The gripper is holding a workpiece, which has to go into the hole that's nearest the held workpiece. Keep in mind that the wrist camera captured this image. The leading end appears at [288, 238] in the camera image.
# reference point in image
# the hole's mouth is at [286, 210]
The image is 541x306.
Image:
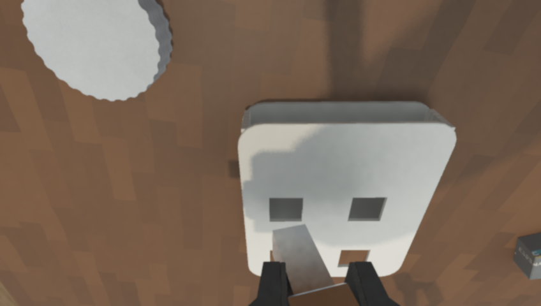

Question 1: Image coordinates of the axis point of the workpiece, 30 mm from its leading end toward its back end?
[310, 294]

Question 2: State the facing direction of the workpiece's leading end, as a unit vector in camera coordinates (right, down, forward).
[-0.24, -0.49, 0.84]

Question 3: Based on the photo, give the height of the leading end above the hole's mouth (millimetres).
20.9 mm

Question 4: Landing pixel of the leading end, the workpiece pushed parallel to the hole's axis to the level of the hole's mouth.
[286, 208]

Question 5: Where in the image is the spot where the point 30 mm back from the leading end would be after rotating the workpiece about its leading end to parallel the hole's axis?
[292, 299]

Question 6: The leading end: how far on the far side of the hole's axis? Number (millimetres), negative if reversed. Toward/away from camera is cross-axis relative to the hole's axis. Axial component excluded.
-1.6

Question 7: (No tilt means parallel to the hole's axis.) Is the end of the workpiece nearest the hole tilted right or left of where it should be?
left

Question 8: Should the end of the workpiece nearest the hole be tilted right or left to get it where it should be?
right

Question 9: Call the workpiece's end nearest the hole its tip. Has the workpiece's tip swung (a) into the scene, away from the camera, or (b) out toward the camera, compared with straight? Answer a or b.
a

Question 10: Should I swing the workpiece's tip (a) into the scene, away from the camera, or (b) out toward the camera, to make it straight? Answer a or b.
b

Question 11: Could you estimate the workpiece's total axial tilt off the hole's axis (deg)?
15°
